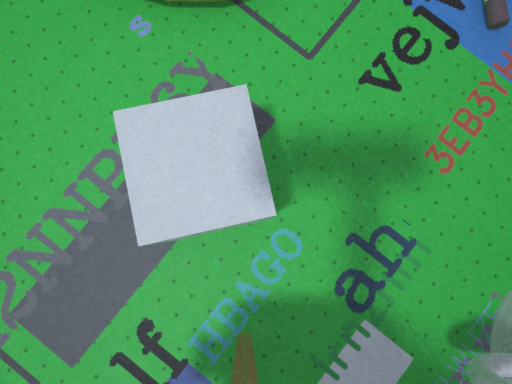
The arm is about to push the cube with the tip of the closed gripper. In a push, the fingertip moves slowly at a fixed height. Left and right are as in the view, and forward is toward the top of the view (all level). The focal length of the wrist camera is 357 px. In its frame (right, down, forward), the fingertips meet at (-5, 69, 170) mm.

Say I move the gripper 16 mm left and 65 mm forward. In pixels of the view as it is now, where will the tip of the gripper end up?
(211, 199)

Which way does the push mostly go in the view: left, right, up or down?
up

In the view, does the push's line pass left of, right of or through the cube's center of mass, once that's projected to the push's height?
Through it

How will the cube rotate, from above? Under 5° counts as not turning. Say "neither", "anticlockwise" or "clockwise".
neither

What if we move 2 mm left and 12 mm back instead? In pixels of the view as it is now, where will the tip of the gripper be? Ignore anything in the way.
(239, 363)
